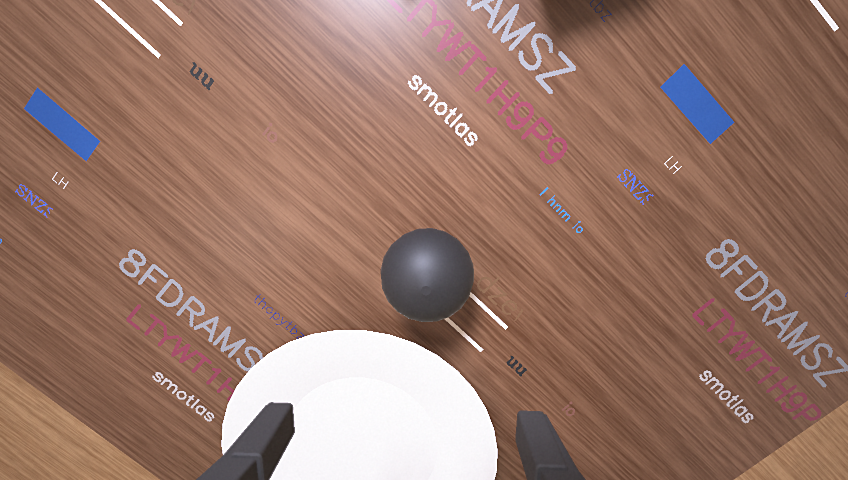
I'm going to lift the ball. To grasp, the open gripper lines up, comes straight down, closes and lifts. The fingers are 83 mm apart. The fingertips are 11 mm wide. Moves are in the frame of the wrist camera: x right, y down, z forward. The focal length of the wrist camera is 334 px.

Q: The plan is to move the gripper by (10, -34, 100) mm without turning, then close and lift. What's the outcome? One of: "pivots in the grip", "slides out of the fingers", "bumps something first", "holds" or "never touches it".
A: slides out of the fingers

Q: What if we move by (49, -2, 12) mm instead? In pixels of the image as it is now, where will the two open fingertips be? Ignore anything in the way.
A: (424, 397) and (628, 404)

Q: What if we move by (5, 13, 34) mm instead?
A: (332, 407) and (505, 412)

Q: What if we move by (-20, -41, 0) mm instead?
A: (240, 308) and (461, 314)

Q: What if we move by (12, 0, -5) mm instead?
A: (321, 426) and (553, 434)

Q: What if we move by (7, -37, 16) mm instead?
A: (326, 310) and (523, 315)

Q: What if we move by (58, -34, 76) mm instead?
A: (439, 295) and (578, 299)

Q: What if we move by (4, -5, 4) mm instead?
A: (309, 399) and (524, 406)

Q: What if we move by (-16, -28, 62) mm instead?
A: (309, 310) and (456, 314)
